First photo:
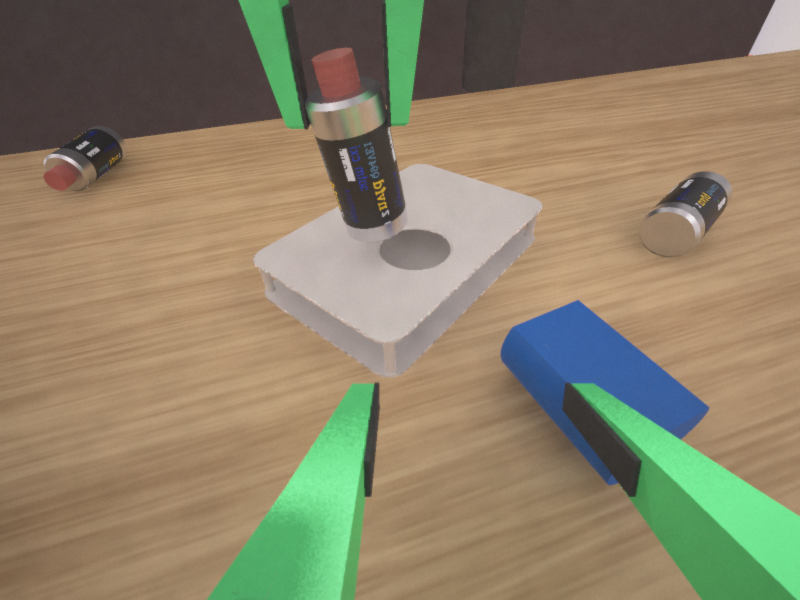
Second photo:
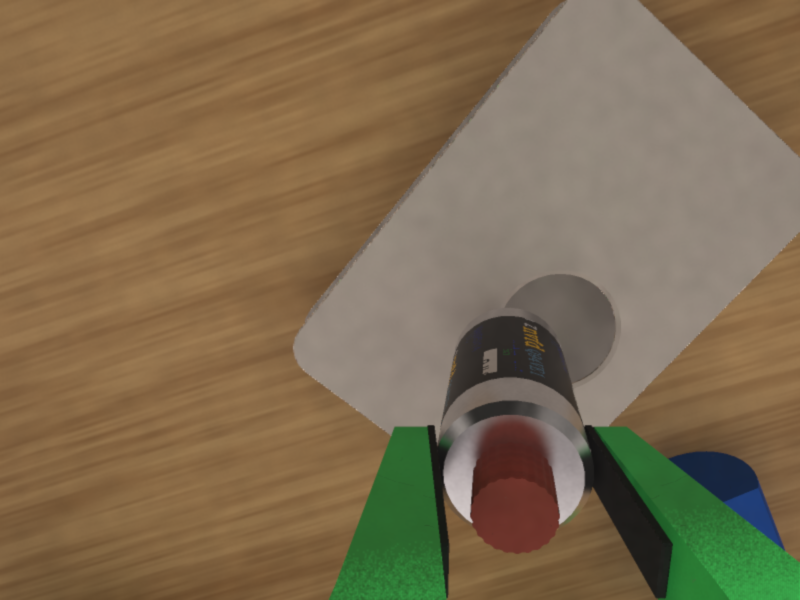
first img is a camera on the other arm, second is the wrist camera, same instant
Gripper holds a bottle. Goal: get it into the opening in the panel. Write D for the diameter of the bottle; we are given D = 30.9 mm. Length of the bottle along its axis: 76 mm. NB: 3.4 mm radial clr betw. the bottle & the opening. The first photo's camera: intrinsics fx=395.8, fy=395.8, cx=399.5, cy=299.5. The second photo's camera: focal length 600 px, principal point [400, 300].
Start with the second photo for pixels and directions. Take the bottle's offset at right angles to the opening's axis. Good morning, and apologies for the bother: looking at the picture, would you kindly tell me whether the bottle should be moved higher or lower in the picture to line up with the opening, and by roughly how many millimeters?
Higher, by 2.6 mm
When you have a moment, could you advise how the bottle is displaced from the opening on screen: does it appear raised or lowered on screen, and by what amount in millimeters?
Lowered, 2.6 mm
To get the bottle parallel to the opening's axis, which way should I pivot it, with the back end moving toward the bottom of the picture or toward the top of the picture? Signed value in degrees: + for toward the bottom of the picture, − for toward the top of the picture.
-2
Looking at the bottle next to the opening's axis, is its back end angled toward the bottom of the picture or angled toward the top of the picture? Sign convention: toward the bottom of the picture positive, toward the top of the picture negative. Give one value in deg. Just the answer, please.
2
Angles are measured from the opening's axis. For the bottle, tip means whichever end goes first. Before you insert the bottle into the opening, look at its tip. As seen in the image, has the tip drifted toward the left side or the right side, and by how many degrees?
The right side, 9 degrees
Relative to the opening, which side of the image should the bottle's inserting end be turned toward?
Left
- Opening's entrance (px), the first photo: [414, 246]
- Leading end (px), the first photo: [378, 226]
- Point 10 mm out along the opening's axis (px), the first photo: [414, 230]
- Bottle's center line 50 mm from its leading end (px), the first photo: [351, 125]
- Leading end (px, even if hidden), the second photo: [507, 355]
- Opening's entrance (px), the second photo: [557, 332]
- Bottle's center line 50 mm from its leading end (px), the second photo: [511, 441]
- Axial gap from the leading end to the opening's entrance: 14.7 mm
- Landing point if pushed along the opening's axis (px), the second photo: [499, 340]
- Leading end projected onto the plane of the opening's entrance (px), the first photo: [380, 250]
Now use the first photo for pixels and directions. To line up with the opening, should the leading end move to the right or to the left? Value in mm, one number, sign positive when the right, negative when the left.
18.2
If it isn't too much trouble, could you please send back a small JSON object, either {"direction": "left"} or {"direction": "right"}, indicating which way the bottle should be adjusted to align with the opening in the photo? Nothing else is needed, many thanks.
{"direction": "right"}
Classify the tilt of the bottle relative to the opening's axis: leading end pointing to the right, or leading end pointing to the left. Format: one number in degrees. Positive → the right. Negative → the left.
9
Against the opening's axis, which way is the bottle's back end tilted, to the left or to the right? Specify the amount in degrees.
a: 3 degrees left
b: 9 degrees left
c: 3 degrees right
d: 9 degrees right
b
